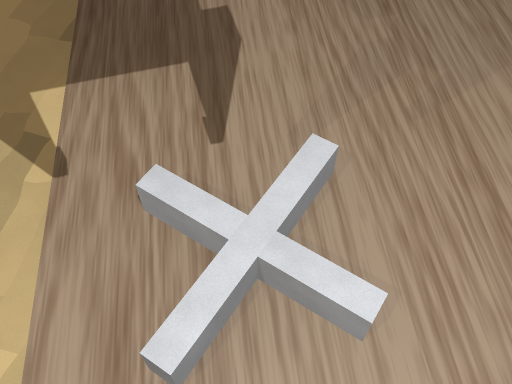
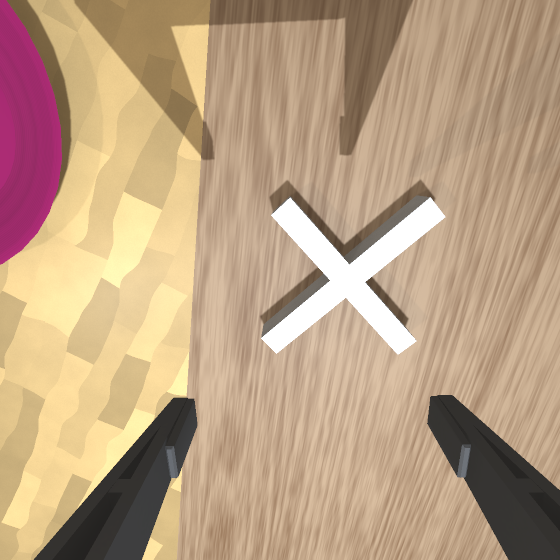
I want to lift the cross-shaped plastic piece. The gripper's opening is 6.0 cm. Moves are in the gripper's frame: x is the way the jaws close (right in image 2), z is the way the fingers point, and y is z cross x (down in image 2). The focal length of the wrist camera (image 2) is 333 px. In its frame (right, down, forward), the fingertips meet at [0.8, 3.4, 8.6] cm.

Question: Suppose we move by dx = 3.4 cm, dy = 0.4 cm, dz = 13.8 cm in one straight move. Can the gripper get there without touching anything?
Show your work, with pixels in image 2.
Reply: Path of the gripper's tip: [310, 410] to [348, 275]
Height above the table: 15.8 cm to 2.0 cm
Nothing is in the way.
Answer: Yes.
